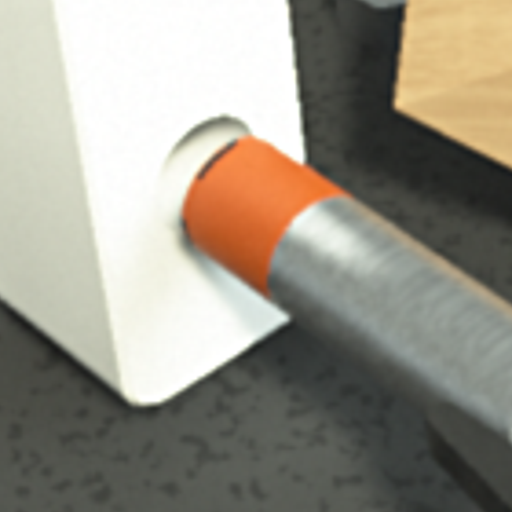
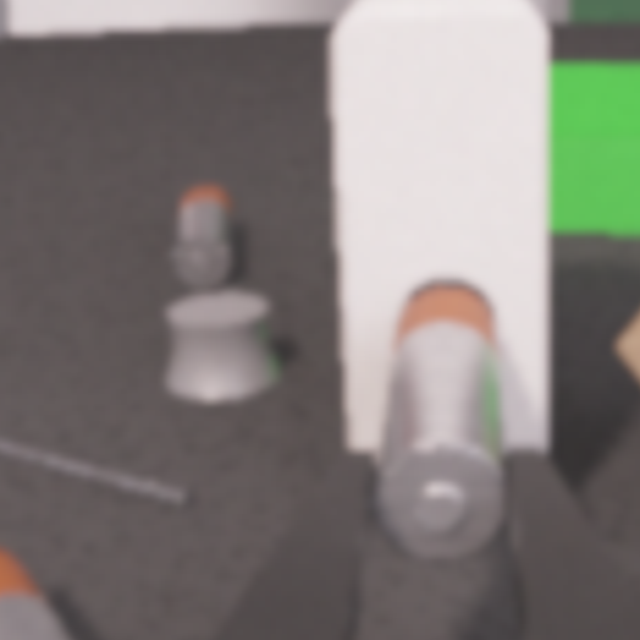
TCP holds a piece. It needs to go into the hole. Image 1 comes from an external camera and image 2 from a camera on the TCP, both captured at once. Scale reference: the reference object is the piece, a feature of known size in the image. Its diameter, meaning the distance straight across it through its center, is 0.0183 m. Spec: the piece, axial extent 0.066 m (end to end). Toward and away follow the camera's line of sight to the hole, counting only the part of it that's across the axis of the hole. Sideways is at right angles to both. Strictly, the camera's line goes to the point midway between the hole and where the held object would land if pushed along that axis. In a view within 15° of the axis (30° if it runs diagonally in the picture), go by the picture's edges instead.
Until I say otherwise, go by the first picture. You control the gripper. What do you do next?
It's lined up and straight, so guide it straight in.
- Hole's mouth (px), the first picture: [205, 173]
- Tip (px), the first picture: [230, 193]
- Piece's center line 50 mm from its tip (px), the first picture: [475, 367]
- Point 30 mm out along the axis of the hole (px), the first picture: [345, 272]
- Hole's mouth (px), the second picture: [447, 323]
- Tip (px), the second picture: [445, 335]
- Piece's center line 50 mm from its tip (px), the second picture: [442, 456]
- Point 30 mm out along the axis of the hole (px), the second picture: [445, 386]
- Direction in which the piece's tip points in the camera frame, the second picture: [-0.02, -0.37, 0.93]
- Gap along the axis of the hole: 5.8 mm
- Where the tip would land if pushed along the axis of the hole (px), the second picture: [445, 324]
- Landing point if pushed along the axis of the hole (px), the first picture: [204, 175]
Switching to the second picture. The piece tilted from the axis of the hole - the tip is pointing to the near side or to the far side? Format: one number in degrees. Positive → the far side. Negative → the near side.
0
